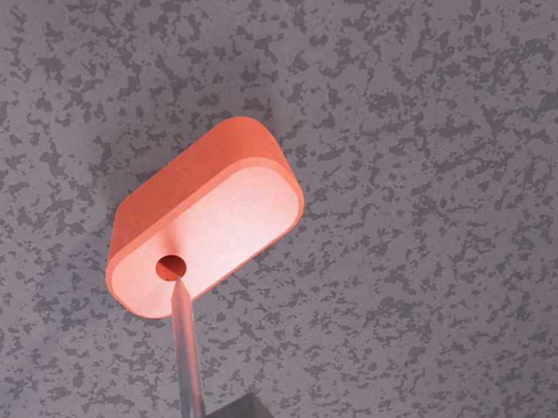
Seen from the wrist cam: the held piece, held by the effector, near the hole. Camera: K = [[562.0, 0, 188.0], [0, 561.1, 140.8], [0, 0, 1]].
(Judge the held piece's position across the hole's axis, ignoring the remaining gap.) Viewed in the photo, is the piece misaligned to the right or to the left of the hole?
Right
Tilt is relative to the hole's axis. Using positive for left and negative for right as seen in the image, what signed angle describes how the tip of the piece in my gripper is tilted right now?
3.2°
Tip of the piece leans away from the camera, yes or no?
No
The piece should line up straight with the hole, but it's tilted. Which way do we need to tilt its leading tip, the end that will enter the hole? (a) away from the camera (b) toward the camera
a
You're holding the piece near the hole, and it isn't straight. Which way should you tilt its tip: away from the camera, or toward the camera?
away
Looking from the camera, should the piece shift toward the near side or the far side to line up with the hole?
Near side
